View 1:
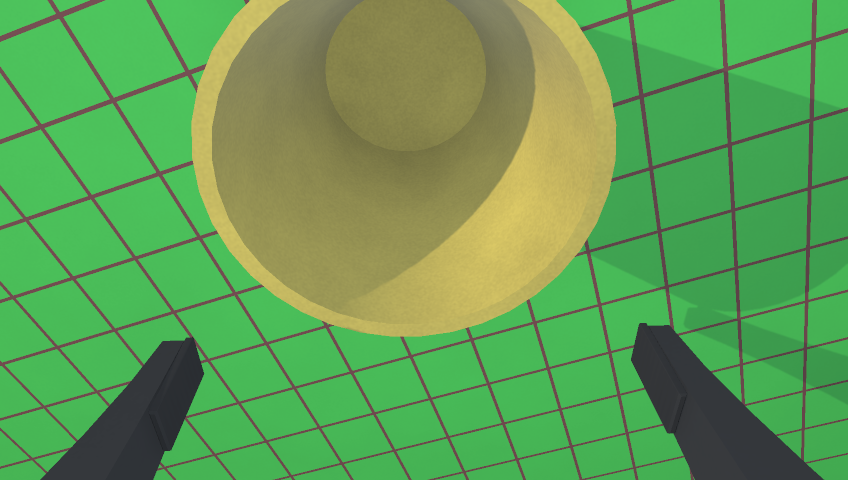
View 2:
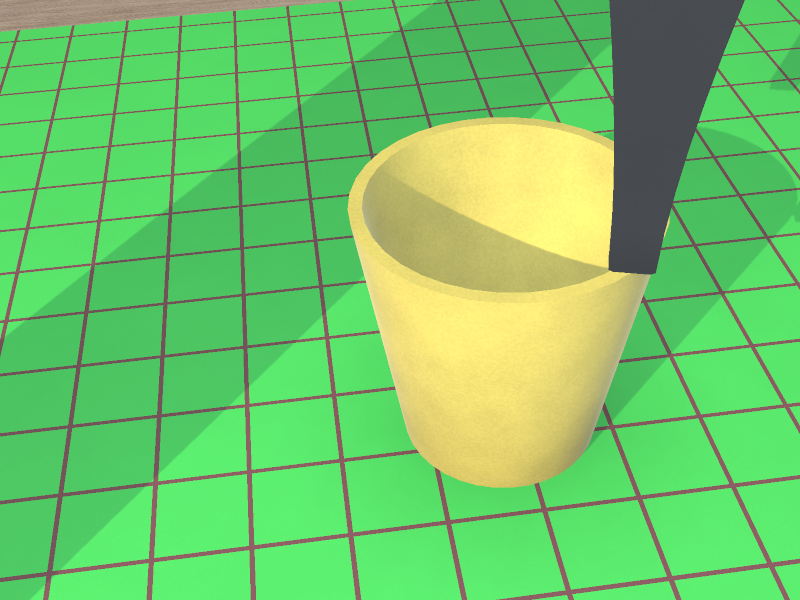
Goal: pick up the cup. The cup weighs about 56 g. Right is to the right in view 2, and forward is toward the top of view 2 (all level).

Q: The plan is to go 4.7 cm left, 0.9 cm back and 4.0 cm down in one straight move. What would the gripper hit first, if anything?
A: The cup
